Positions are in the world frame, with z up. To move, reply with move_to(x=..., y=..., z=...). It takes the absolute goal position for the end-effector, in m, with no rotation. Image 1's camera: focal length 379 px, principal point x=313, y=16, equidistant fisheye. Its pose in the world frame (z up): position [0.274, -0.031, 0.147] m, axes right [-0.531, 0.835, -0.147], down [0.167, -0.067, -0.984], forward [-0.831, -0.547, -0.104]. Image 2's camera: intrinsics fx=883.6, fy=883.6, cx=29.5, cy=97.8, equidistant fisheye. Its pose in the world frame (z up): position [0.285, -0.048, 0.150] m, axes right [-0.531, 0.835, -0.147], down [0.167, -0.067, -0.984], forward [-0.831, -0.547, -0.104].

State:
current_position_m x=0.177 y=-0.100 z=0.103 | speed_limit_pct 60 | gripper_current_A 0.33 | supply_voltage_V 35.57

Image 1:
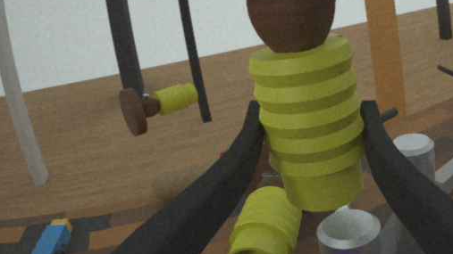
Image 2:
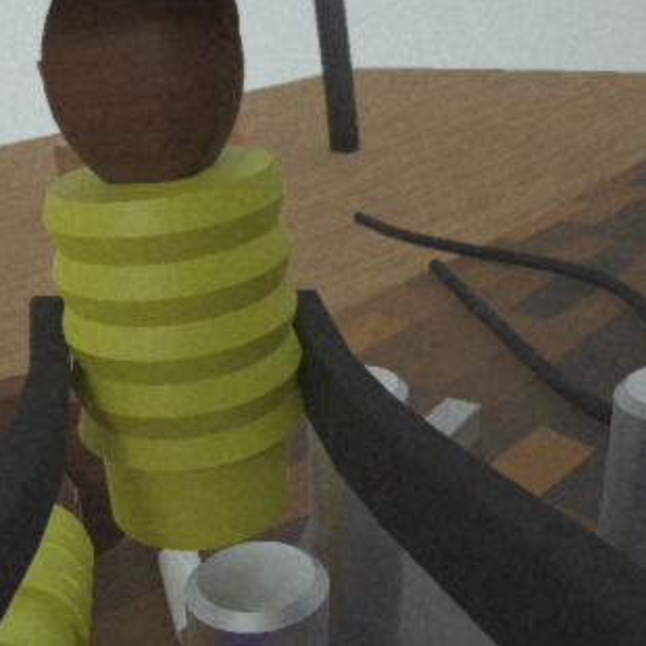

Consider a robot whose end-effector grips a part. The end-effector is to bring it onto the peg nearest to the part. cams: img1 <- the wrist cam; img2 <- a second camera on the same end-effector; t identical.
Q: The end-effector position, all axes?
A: x=0.177 y=-0.100 z=0.103
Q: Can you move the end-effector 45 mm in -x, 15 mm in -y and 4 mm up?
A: move_to(x=0.132, y=-0.115, z=0.107)
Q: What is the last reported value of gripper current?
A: 0.33 A
